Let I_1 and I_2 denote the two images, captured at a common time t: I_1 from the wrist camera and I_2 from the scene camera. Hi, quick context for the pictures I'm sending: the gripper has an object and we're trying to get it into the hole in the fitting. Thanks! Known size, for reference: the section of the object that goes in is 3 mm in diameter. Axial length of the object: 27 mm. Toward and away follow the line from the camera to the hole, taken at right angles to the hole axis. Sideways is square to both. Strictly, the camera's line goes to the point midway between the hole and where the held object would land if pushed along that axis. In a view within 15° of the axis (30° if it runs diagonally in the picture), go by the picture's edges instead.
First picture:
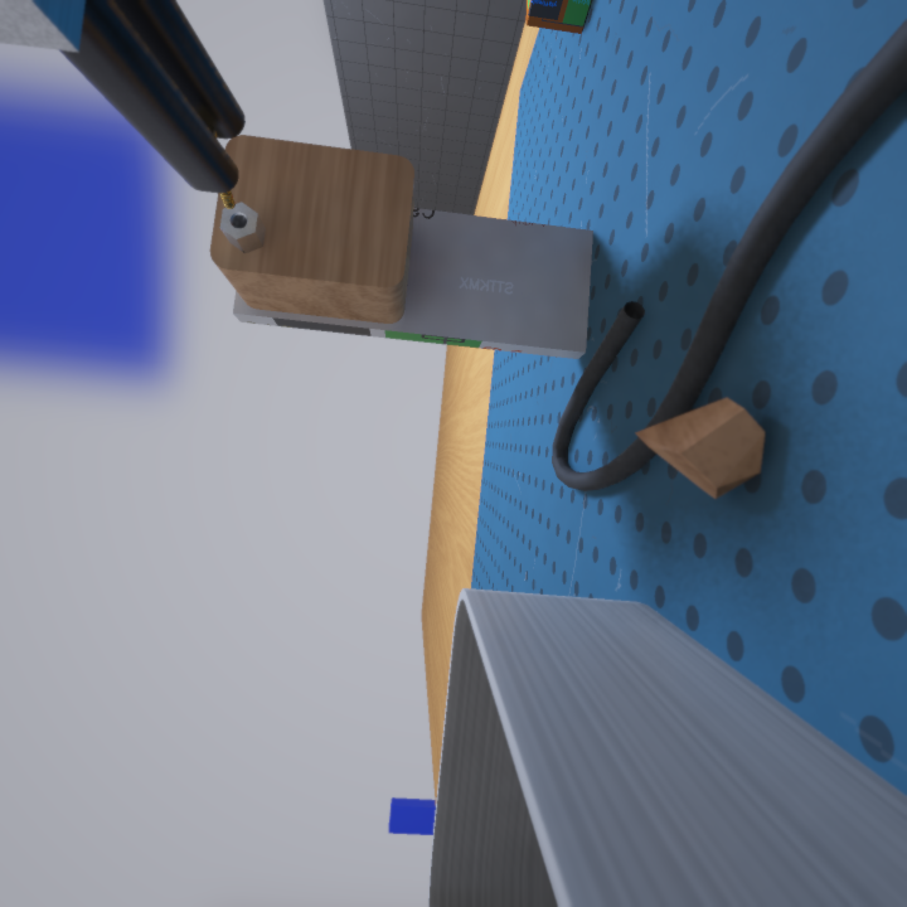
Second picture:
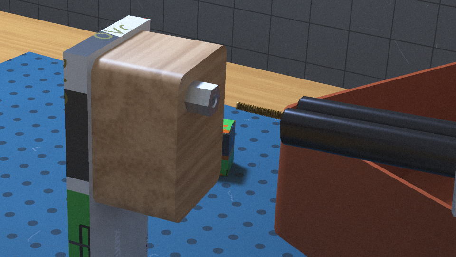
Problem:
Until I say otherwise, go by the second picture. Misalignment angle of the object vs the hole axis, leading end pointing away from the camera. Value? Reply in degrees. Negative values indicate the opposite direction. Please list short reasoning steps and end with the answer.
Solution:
Leading end at (236, 105)
10 mm back along its center line: (264, 111)
If it were straight, that would be at (263, 111)
The difference has a component of 1.2 px farther from the camera
At about 0.85 px/mm, that's 1.2 / 0.85 = 1.4 mm
Its rear end leans asin(1.4 / 10) = 8° that way, so its leading end points closer to the camera
So: -8
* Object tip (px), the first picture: (229, 205)
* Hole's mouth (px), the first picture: (239, 220)
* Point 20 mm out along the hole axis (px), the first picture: (215, 180)
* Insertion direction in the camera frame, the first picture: [-0.08, 0.11, 0.99]
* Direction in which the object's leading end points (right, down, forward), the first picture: [-0.17, 0.22, 0.96]
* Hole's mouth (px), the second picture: (214, 100)
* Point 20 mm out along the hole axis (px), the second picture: (267, 111)
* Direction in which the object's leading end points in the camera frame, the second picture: [-0.96, -0.22, 0.19]
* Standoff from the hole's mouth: 8.4 mm
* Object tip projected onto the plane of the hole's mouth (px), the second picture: (214, 100)
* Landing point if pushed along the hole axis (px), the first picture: (239, 220)
